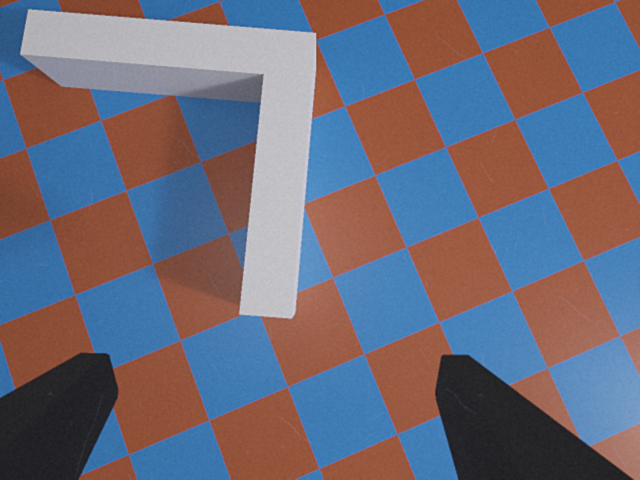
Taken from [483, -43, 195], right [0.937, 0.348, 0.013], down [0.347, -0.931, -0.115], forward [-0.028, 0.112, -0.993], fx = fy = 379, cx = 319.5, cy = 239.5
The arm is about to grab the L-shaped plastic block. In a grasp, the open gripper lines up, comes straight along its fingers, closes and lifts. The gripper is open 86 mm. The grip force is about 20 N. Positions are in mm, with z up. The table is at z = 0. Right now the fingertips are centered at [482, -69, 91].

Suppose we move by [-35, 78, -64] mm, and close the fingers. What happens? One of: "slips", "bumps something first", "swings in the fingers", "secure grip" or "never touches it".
secure grip

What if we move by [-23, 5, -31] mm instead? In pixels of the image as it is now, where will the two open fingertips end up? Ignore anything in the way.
[106, 313] and [352, 315]

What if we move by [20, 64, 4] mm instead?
[272, 173] and [585, 176]
